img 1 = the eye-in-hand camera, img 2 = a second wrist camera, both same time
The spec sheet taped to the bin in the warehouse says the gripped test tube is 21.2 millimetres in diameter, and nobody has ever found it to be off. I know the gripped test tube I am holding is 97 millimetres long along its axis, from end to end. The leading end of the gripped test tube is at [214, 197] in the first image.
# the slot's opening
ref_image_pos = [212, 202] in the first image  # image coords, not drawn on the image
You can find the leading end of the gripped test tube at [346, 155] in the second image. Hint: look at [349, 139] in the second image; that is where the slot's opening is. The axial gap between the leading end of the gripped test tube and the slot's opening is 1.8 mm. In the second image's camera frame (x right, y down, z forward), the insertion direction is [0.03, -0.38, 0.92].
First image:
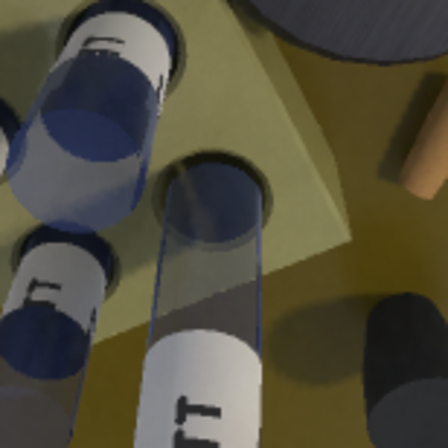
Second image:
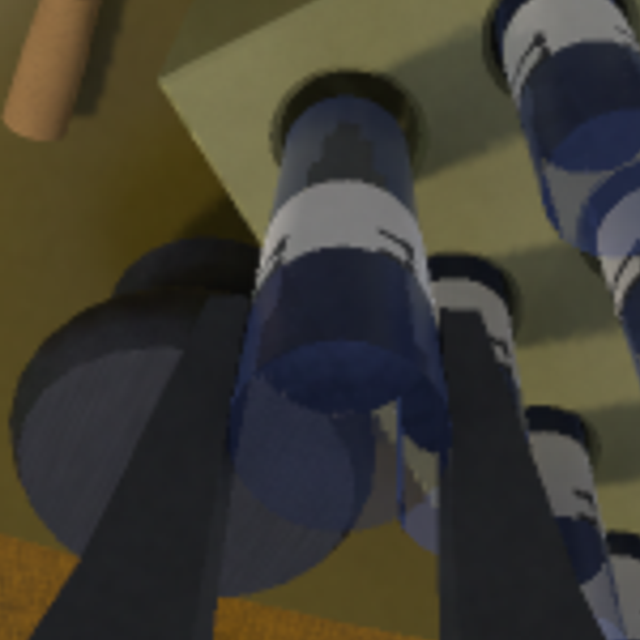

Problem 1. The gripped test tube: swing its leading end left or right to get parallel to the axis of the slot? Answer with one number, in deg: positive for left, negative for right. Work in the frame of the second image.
0

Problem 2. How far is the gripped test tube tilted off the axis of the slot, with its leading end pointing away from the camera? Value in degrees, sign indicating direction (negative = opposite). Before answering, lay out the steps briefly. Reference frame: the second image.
Leading end at [346, 155]
50 mm back along its center line: [343, 260]
If it were straight, that would be at [337, 317]
The difference has a component of 54.3 px toward the camera
At about 6.32 px/mm, that's 54.3 / 6.32 = 8.6 mm
Its rear end leans asin(8.6 / 50) = 10° that way, so its leading end points away from the camera
=> +10
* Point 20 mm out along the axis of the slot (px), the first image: [209, 250]
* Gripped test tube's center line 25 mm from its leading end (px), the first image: [208, 276]
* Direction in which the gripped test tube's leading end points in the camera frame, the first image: [0.06, -0.75, 0.66]
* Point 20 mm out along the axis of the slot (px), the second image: [346, 193]
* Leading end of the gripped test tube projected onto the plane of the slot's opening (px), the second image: [346, 150]
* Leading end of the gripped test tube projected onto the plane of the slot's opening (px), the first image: [214, 193]

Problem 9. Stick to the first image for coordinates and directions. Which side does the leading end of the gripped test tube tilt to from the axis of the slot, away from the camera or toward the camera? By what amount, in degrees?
10 degrees toward

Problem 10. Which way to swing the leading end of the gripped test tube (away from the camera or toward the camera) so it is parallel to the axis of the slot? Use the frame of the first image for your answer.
Away
